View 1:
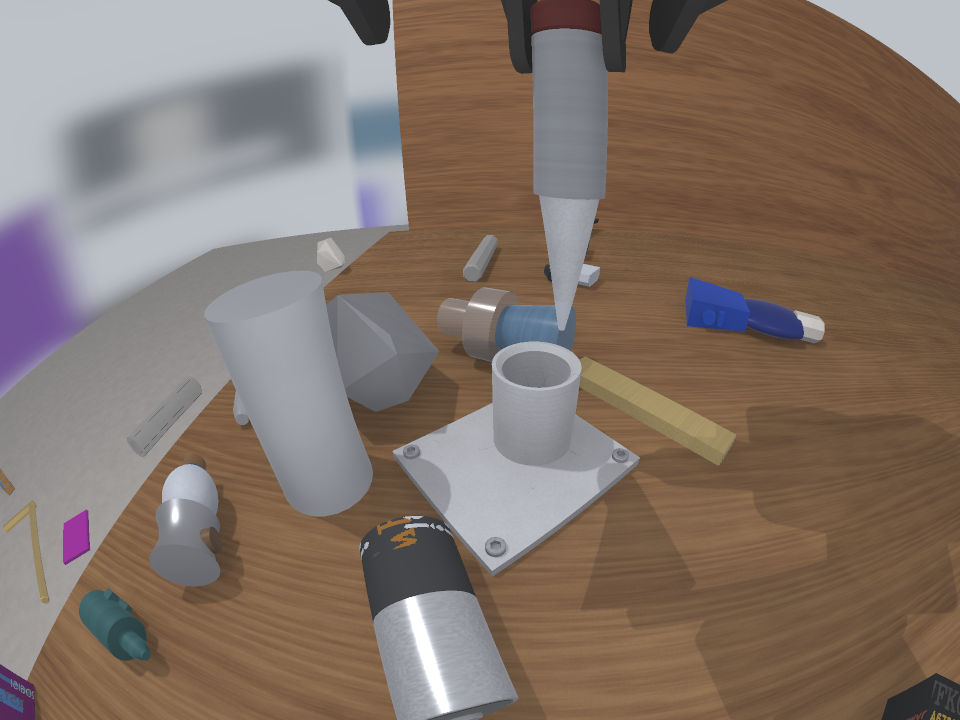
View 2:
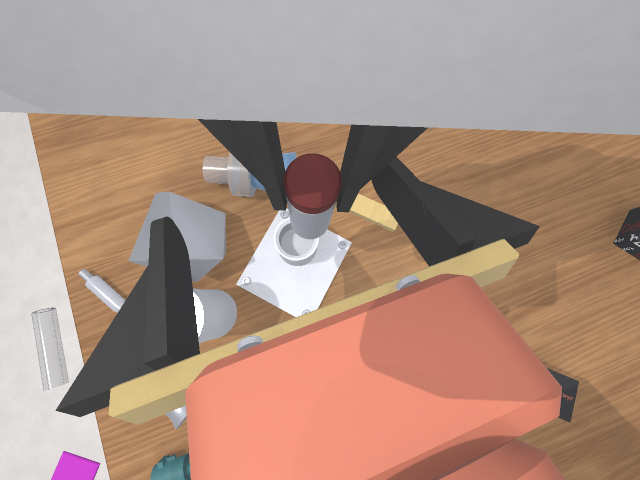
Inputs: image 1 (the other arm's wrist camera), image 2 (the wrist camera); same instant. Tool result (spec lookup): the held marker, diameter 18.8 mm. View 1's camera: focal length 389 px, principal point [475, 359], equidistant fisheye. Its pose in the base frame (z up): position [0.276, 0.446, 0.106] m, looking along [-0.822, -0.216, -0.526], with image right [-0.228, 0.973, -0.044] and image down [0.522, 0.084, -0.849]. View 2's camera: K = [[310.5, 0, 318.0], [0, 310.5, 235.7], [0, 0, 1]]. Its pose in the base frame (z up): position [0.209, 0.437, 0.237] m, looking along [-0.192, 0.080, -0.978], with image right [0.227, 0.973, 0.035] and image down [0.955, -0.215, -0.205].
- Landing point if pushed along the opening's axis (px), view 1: [558, 373]
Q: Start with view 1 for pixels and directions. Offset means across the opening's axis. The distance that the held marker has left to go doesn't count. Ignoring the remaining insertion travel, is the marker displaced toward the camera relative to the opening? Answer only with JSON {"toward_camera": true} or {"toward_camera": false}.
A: {"toward_camera": true}
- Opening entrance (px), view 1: [536, 363]
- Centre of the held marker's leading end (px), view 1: [561, 329]
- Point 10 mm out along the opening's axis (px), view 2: [295, 234]
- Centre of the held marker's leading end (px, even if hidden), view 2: [308, 237]
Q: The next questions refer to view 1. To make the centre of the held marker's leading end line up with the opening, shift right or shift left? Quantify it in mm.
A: 7.2 mm left
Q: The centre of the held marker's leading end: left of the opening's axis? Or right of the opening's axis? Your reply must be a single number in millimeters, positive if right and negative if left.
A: 7.2
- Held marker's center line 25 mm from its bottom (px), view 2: [309, 227]
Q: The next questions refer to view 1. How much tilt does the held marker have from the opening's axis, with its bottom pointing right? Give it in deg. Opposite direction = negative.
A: -1
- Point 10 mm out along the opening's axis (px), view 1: [537, 337]
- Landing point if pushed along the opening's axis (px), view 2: [308, 242]
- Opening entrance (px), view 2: [296, 238]
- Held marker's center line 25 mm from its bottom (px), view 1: [567, 247]
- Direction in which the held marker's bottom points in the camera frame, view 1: [0.03, 0.85, 0.53]
